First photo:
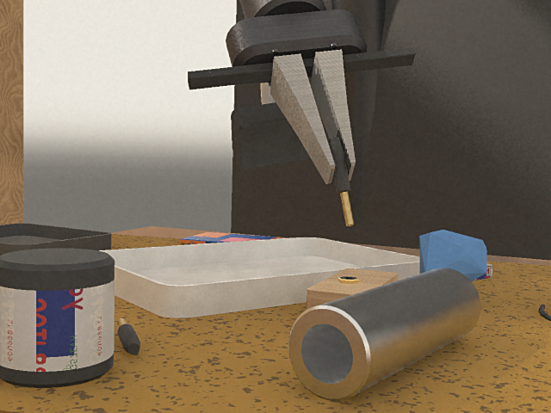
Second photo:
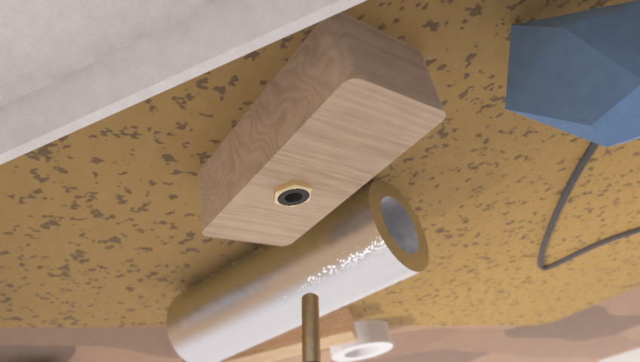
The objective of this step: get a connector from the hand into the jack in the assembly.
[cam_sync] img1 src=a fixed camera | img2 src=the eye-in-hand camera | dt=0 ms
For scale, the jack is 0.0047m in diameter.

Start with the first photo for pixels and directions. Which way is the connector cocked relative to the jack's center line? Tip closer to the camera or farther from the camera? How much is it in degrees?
Closer, 12°

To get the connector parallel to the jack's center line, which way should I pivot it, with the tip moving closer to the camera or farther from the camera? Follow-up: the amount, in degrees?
Farther, 12°

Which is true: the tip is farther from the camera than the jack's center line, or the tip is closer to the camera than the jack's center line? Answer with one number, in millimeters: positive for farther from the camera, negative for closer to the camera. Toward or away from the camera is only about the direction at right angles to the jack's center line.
0

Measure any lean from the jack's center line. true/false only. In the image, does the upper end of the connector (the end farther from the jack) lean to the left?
true
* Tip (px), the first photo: (350, 225)
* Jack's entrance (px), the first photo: (348, 278)
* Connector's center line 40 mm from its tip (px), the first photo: (336, 149)
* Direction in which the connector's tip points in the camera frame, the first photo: [0.17, 0.98, -0.14]
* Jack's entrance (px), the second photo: (293, 197)
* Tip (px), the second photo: (310, 296)
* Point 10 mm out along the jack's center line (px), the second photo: (299, 231)
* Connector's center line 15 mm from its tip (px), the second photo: (311, 356)
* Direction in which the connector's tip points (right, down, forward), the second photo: [-0.03, -0.69, 0.73]
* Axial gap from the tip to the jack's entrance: 27 mm
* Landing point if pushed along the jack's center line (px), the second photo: (292, 197)
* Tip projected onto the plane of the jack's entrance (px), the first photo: (348, 278)
